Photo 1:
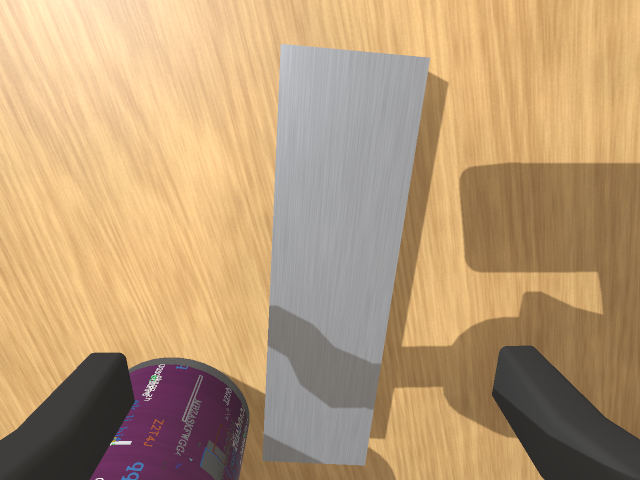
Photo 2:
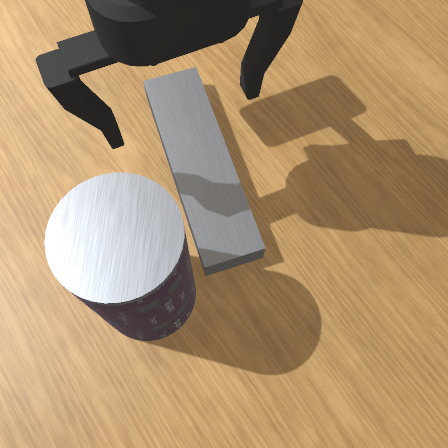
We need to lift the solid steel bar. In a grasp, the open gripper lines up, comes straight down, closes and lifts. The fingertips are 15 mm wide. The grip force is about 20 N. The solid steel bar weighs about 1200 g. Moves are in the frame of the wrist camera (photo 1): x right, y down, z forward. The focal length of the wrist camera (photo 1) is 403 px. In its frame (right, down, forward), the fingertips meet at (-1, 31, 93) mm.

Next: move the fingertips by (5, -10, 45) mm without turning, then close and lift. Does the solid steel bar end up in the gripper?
No.

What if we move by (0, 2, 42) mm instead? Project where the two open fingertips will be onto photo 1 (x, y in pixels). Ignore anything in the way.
(190, 340) and (441, 336)
